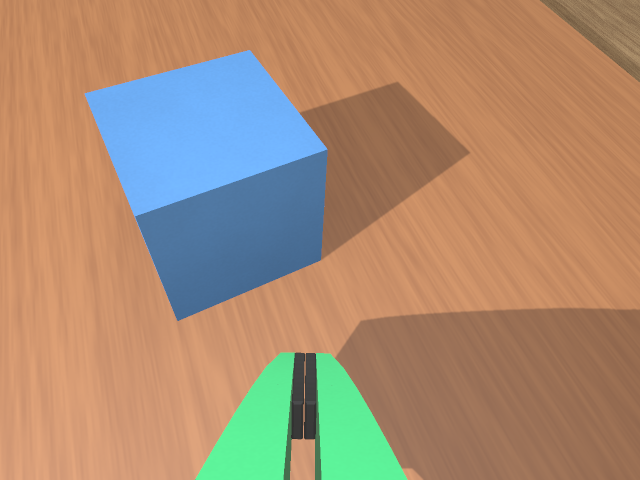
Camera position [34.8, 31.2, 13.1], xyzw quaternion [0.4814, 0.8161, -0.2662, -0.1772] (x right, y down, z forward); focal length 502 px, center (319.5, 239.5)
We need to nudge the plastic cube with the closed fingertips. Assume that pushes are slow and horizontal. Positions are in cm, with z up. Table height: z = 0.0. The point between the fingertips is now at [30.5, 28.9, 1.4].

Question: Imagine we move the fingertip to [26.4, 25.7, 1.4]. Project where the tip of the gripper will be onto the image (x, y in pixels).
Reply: [278, 208]

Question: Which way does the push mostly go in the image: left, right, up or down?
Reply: up

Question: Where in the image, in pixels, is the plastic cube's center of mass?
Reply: [213, 184]

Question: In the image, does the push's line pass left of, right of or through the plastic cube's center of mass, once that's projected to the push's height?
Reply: Right of it

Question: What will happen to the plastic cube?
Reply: It slides, and turns counterclockwise by about 25° (seen from above).

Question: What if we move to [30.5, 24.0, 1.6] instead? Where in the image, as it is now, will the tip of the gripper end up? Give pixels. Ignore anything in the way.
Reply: [143, 280]
